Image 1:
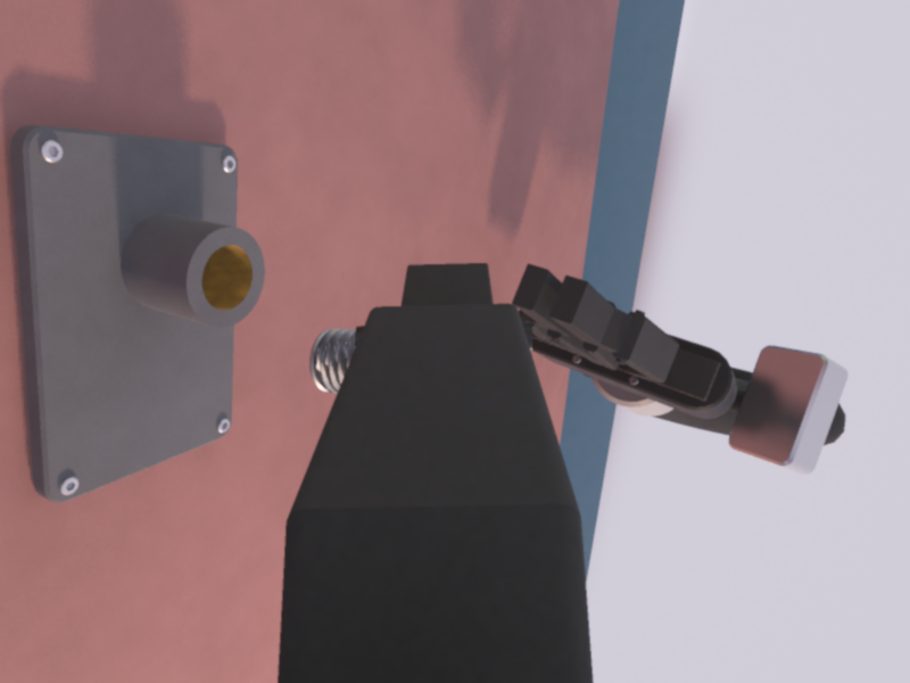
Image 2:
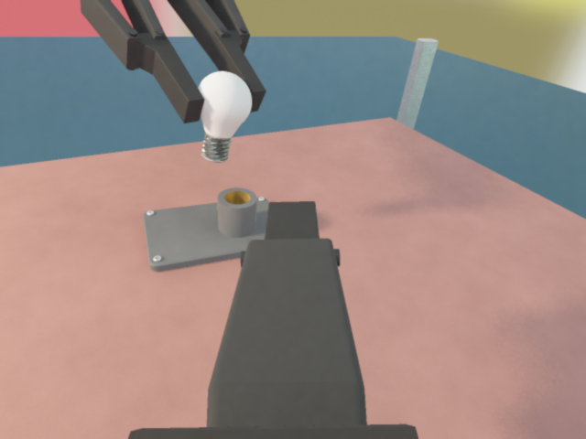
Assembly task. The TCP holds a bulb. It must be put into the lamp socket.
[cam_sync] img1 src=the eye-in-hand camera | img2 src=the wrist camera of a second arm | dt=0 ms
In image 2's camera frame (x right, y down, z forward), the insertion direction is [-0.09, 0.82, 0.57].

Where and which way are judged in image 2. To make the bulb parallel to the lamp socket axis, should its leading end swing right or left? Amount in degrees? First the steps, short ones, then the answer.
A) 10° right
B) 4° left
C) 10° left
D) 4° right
Leading end at [214, 157]
50 mm back along its center line: [228, 78]
If it were straight, that would be at [212, 76]
The difference has a component of 15.6 px right
At about 1.8 px/mm, that's 15.6 / 1.8 = 8.7 mm
Its tail end leans asin(8.7 / 50) = 10° that way, so its leading end points left
Answer: A
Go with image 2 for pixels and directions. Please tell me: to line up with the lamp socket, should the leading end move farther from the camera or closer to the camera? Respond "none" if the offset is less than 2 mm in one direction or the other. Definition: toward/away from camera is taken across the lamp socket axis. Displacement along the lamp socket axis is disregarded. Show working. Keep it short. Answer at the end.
Image 2: leading end at [214, 157], lamp socket at [237, 197]
Image 1: leading end at [328, 360], lamp socket at [228, 278]
Let g be the gap along the axis, d the offset away from image 2's camera, and s the offset to the right in image 2
s ≈ -14.8 mm
In image 2 it looks 25.6 mm out along the axis: 0.85 g + 0.53 d + 0.02 s = 25.6
In image 1 it looks 28.4 mm out along the axis: 0.71 g - 0.7 d - 0.04 s = 28.4
Solving: g = 33.8 mm, d = -5.4 mm
Answer: farther
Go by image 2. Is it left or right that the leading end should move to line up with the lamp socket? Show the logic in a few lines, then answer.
Leading end at [214, 157], lamp socket at [237, 197]
Gap along the axis ≈ 33.8 mm
Pushed straight in, it lands at [215, 201]
Its miss has a component of 21.5 px left
Scale that way ≈ 1.45 px/mm
Offset = 21.5 / 1.45 = 14.8 mm
Answer: right
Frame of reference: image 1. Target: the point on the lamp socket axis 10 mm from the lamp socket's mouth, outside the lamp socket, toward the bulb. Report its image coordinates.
[255, 284]
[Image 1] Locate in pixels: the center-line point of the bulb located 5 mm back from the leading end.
[344, 361]
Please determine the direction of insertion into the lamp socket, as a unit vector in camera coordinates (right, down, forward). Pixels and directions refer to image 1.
[-0.88, -0.22, 0.42]
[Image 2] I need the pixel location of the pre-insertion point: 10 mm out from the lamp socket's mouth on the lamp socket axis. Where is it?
[237, 185]
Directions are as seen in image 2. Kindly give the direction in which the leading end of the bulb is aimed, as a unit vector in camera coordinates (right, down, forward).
[-0.26, 0.82, 0.52]
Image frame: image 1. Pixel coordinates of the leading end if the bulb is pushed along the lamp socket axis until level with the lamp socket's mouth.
[232, 331]
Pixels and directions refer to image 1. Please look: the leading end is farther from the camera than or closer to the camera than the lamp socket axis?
farther
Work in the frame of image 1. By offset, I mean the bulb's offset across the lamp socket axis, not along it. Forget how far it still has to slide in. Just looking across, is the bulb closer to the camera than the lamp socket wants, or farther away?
farther away
